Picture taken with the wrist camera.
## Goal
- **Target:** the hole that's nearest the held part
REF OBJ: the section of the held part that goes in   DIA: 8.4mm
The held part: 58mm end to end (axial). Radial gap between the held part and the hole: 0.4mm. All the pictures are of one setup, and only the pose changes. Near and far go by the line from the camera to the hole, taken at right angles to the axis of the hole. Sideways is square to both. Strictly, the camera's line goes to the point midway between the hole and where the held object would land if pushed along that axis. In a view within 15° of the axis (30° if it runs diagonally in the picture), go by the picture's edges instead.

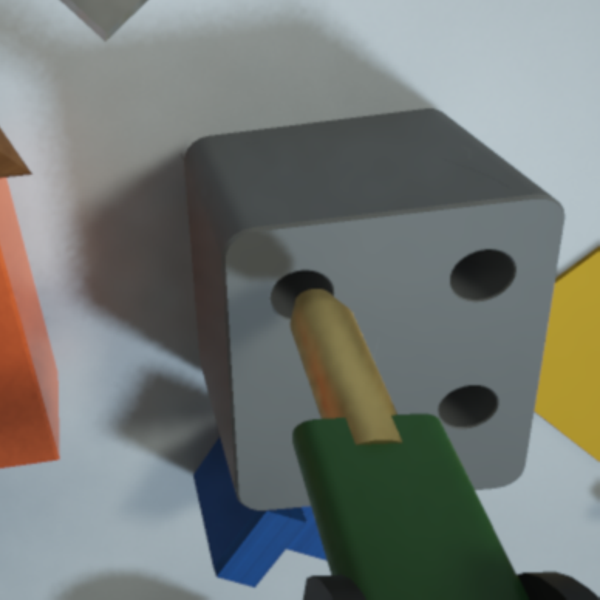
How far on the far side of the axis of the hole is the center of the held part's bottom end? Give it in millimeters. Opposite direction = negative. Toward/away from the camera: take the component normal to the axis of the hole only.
-3

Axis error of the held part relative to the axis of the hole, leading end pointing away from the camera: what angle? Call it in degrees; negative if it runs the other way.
-8
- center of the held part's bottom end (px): [313, 300]

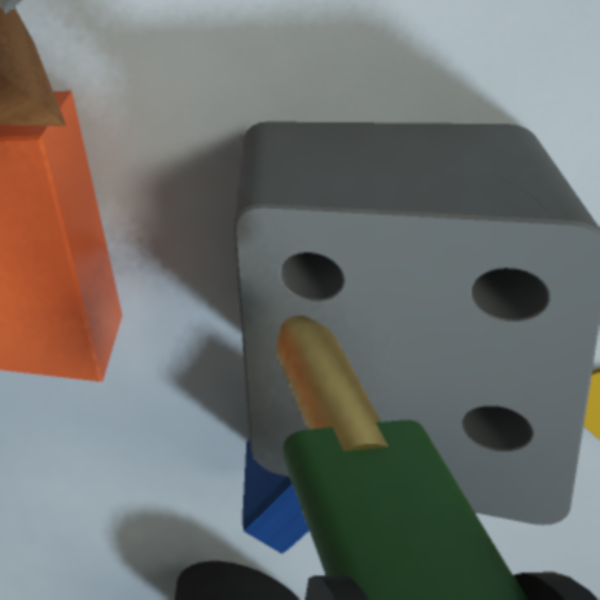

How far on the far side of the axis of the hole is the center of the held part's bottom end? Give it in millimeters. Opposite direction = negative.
0
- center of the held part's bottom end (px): [297, 328]

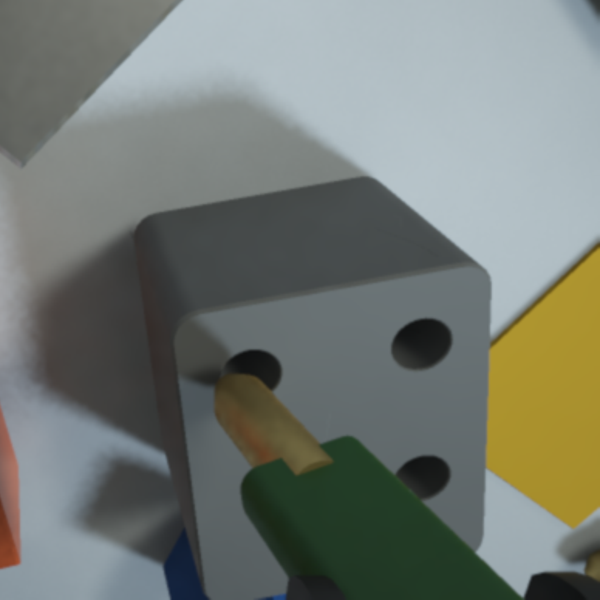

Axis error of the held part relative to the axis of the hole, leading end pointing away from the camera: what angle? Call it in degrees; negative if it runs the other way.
7
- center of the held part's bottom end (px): [229, 389]
